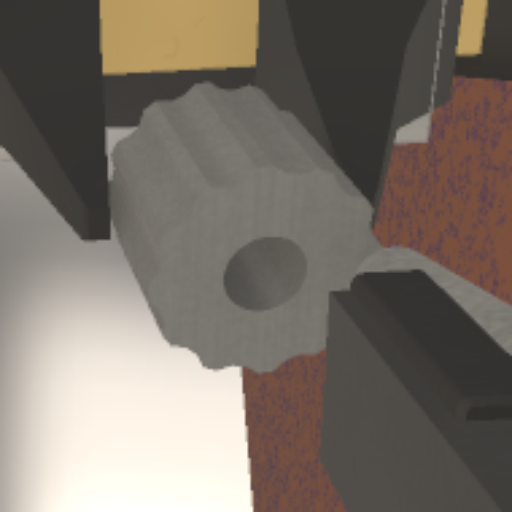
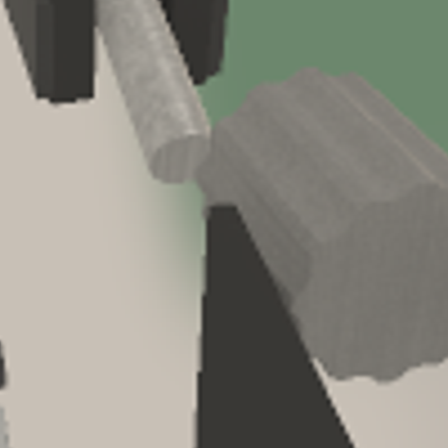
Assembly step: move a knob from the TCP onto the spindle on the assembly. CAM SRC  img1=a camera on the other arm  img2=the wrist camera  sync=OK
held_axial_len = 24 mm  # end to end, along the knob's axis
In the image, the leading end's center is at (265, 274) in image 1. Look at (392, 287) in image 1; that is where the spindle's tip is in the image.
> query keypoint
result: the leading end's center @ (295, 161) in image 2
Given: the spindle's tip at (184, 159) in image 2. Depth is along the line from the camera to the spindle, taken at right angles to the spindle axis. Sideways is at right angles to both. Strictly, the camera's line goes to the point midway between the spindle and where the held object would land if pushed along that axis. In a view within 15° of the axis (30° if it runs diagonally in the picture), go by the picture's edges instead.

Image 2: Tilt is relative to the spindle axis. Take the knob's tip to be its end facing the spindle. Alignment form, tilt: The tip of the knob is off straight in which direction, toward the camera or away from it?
The tip is off straight by 13° away from the camera.

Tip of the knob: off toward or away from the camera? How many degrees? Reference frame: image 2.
Away, 13°

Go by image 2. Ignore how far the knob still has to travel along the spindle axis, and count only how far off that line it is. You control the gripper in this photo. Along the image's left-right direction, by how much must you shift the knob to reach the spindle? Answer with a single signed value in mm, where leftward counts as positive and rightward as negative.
+11.3 mm

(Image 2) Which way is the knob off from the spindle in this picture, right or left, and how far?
Right, 11.3 mm

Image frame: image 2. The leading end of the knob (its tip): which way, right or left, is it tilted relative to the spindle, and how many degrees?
Left, 11°

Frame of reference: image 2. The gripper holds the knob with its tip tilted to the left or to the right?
The tip is tilted to the left.

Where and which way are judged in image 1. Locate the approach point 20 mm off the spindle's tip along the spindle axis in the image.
(337, 249)

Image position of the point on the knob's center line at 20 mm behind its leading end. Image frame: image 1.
(213, 193)

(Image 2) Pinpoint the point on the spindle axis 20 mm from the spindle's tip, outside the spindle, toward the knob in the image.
(239, 302)

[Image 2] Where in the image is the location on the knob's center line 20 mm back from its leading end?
(387, 265)

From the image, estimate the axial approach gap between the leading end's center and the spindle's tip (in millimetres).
3.6 mm

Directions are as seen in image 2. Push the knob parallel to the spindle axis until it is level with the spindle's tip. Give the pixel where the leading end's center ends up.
(284, 138)

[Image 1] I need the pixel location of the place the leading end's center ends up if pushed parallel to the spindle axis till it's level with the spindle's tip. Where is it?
(273, 281)

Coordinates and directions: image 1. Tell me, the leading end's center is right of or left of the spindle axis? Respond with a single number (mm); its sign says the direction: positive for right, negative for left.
-11.7

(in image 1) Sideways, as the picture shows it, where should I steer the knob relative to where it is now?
Further right
